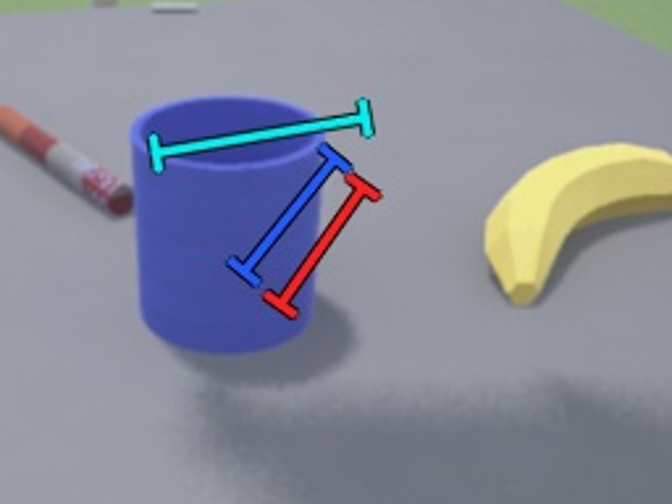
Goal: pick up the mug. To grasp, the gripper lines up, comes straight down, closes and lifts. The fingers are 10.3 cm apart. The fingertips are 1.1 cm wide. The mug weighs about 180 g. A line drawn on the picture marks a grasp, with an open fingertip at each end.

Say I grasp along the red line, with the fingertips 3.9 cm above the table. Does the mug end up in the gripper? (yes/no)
no
